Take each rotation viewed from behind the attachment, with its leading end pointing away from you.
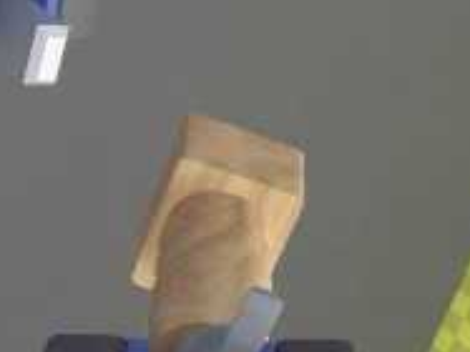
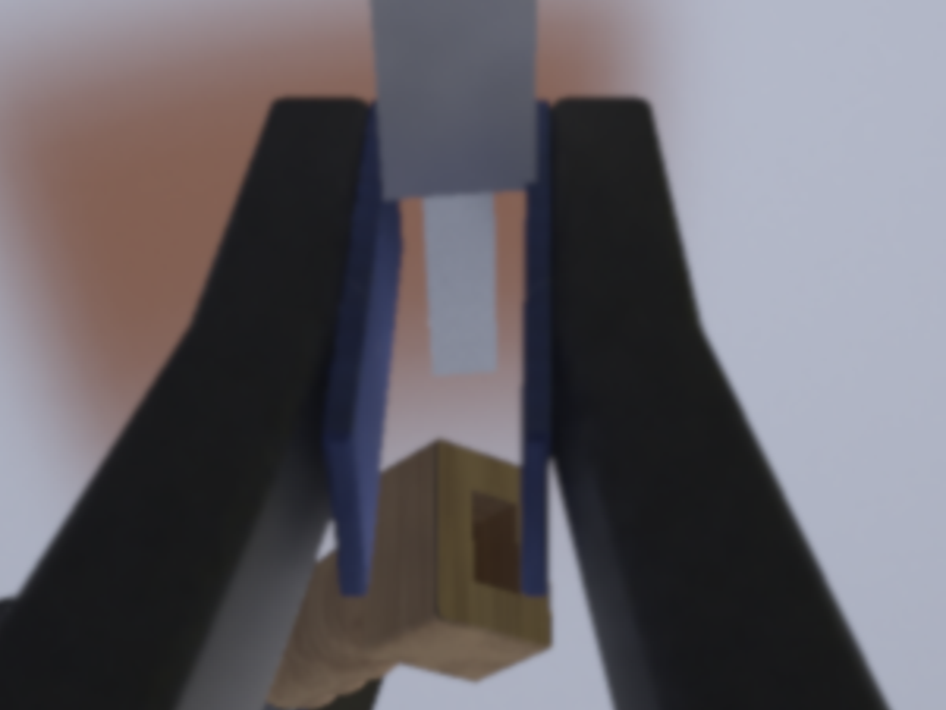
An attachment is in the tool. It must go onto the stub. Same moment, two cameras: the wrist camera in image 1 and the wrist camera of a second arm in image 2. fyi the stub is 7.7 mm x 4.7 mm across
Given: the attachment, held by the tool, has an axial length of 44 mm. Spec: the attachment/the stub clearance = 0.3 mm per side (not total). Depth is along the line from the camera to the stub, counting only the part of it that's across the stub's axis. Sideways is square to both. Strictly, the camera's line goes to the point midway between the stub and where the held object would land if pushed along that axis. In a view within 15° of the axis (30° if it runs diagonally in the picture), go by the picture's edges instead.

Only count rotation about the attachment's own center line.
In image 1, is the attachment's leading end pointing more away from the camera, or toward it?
Away
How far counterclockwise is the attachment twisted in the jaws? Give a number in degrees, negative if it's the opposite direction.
-20
